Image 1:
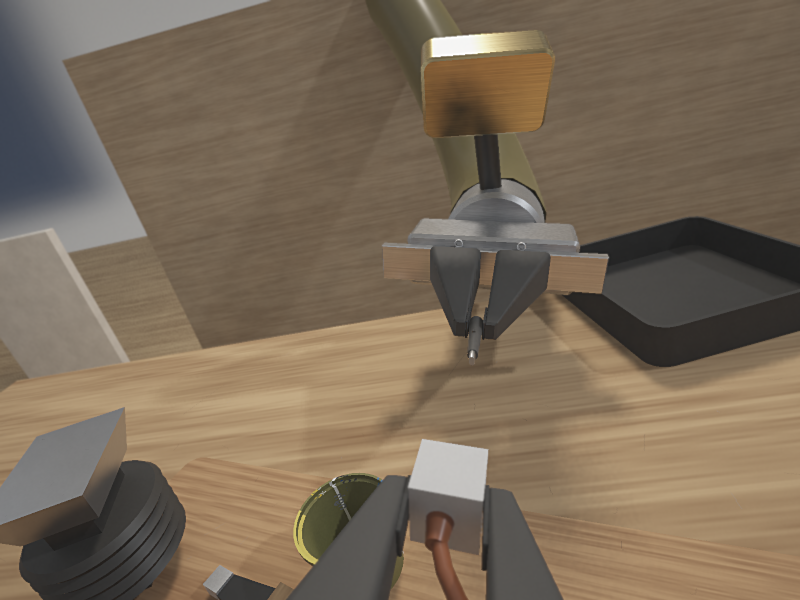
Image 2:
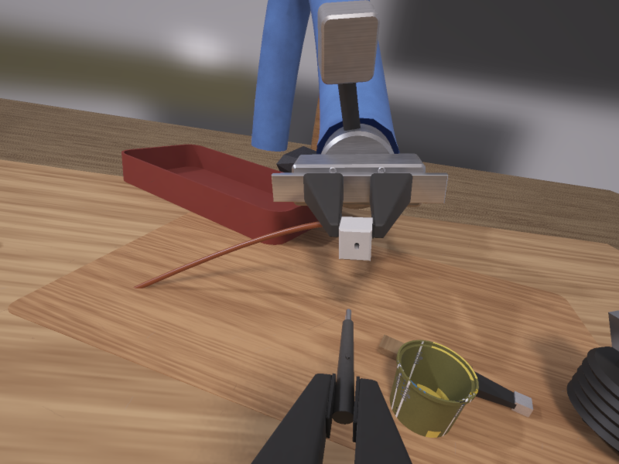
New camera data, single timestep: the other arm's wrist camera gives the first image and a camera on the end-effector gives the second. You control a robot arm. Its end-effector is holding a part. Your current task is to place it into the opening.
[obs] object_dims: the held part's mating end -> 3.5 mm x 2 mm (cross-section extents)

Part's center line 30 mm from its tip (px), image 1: [475, 330]
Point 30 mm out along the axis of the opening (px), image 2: [352, 279]
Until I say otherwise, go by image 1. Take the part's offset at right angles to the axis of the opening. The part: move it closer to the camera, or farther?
Closer
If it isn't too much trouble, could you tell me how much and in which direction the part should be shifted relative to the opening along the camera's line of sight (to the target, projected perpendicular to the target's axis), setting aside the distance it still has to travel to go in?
1.0 mm toward the camera
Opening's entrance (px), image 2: [356, 246]
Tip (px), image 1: [471, 361]
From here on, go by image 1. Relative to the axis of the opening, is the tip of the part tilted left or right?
Right
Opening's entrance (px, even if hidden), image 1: [450, 466]
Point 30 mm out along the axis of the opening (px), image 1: [464, 394]
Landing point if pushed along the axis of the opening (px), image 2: [356, 247]
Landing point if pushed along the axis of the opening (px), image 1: [450, 469]
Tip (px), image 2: [348, 312]
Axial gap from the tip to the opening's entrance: 50.5 mm
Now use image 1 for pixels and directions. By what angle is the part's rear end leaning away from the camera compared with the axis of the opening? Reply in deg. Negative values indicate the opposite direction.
9
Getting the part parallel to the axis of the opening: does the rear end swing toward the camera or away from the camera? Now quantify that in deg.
Toward, 9 degrees
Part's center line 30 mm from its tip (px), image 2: [344, 388]
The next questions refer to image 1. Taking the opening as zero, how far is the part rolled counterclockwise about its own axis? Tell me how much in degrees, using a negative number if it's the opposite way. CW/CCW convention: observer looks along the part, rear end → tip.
-9
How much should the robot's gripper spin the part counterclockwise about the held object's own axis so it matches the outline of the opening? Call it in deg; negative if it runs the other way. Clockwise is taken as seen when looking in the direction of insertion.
9
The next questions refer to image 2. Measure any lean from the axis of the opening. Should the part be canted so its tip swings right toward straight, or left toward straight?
Right
